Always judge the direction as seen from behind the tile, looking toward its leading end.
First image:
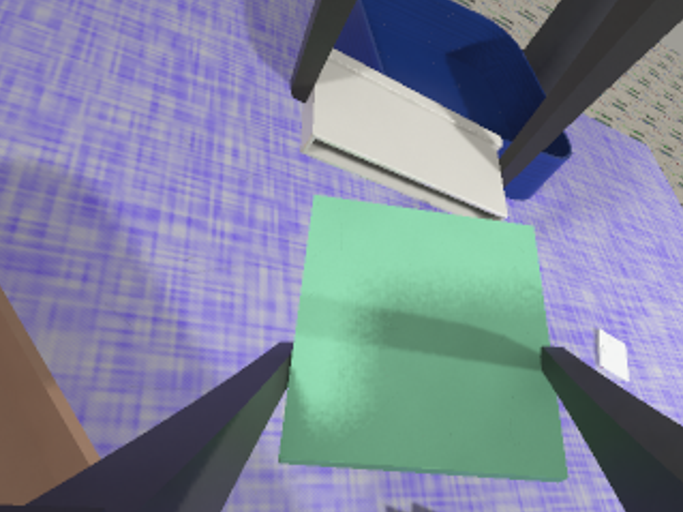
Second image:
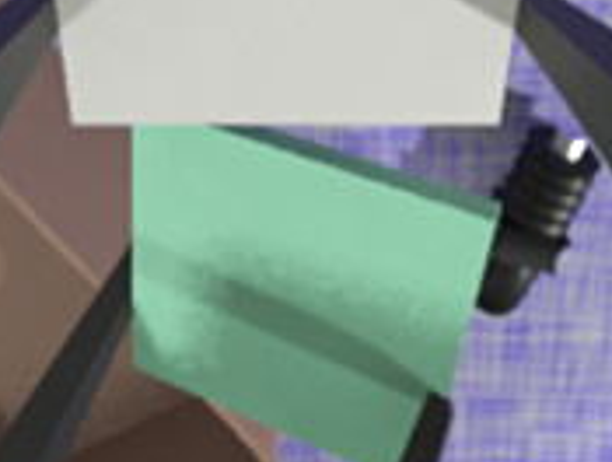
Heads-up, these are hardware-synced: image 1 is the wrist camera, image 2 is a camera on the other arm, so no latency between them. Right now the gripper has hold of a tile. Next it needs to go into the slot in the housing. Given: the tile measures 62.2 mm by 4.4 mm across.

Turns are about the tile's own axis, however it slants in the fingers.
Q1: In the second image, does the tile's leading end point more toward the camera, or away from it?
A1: toward

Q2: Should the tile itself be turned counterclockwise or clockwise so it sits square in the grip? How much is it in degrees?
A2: 11 degrees counterclockwise
